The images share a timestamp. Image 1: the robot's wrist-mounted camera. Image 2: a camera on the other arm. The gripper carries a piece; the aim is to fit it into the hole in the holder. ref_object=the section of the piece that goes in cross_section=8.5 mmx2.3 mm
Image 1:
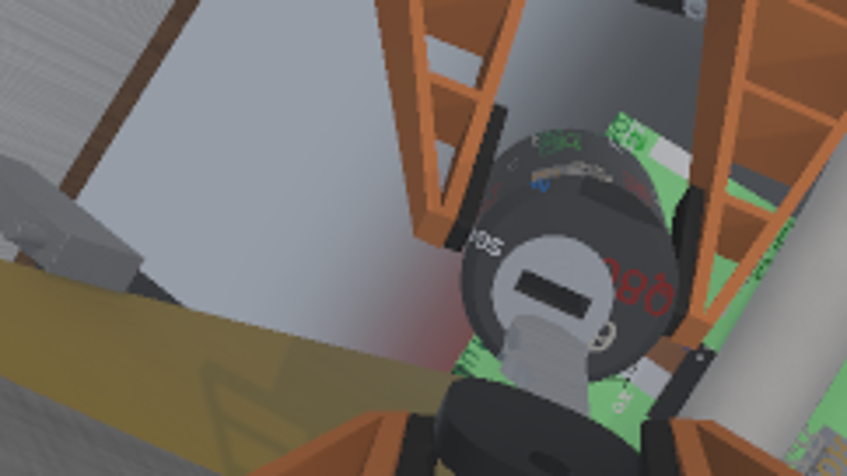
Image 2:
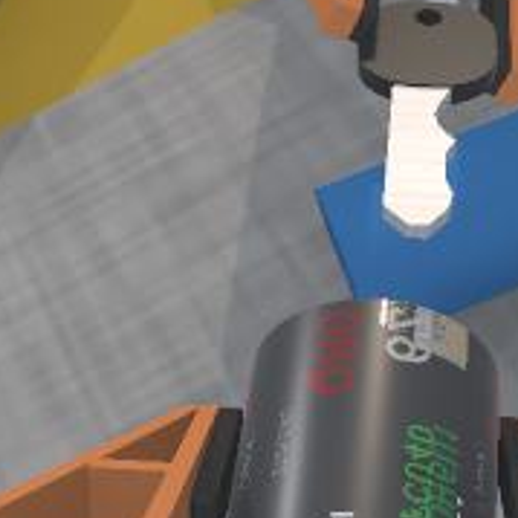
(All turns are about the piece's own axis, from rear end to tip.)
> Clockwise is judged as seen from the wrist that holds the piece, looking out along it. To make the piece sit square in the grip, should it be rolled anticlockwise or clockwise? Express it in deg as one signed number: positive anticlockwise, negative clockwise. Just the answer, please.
22
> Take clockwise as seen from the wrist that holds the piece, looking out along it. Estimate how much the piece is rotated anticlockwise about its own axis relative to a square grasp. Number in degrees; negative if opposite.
-22
